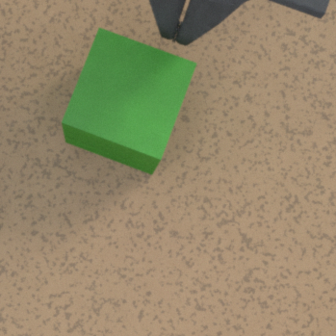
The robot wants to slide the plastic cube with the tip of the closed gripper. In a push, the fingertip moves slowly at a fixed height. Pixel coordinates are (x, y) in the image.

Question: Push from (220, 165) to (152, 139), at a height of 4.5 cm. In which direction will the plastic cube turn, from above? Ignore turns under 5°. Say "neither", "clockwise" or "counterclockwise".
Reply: clockwise
